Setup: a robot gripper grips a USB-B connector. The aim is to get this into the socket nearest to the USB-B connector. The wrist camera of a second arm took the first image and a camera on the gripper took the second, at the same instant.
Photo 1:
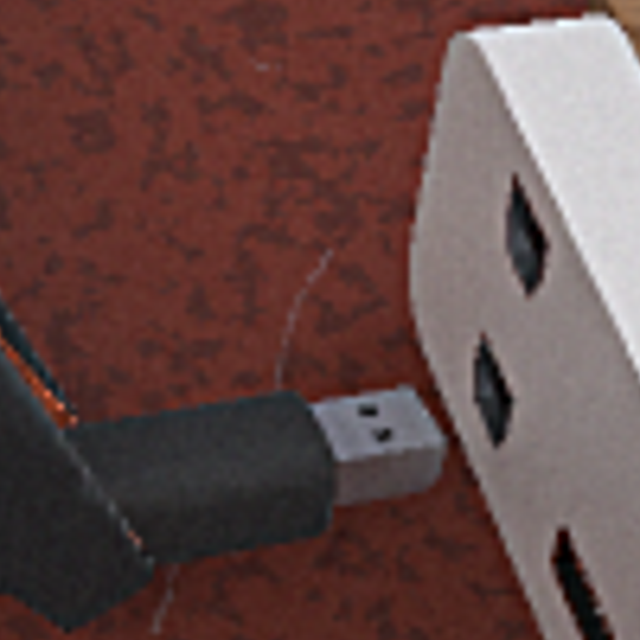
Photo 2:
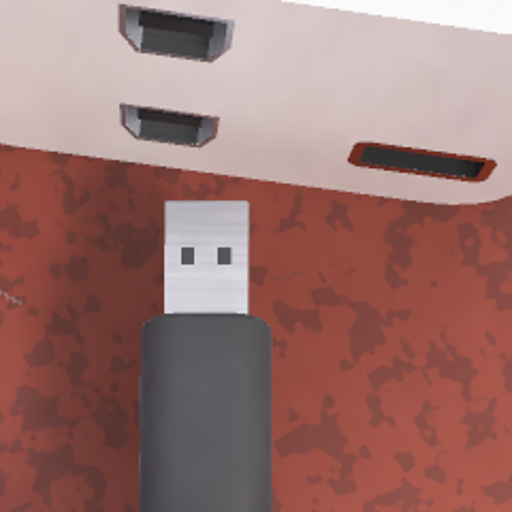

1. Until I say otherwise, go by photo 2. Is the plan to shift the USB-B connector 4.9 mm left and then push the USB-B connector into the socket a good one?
No. Swing the USB-B connector's tail end 6 deg left and 4 deg away from the camera, pivoting on its tip. Twist it 6 deg clockwise, as seen from its tail end. Then make that move, and slide it straight in.
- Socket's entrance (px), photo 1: [491, 394]
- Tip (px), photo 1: [424, 442]
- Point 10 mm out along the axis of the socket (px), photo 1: [392, 408]
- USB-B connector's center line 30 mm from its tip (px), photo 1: [130, 493]
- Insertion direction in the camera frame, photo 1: [0.98, -0.13, 0.14]
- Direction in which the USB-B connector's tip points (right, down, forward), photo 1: [0.95, -0.14, 0.26]
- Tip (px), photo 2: [208, 214]
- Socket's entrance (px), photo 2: [168, 126]
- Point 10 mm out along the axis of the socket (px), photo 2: [157, 224]
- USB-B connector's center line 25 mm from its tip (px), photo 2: [206, 460]
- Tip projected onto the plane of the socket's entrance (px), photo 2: [217, 132]
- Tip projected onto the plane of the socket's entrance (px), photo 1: [508, 430]
